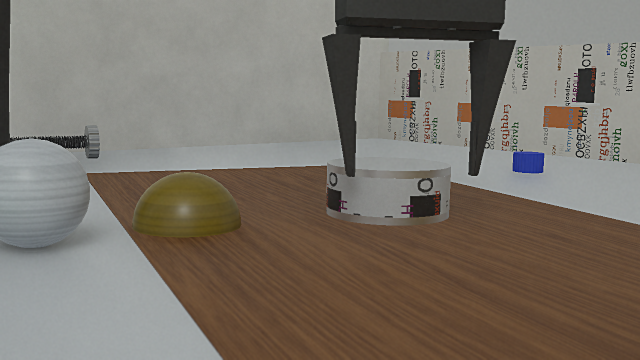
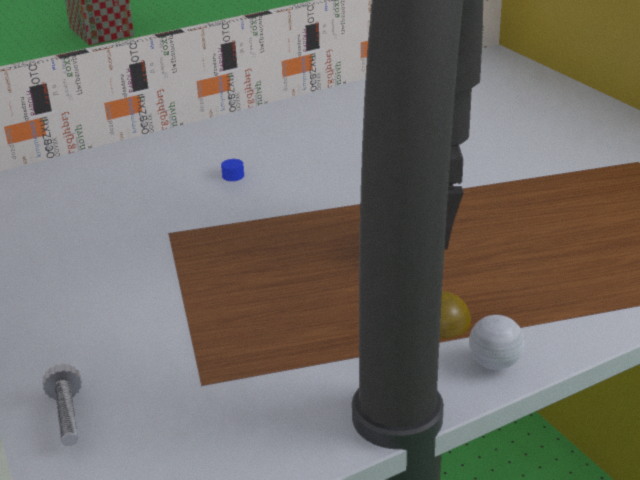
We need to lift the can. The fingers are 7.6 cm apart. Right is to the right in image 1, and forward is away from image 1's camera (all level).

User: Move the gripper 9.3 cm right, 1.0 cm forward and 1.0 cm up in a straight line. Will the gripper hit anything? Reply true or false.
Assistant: false
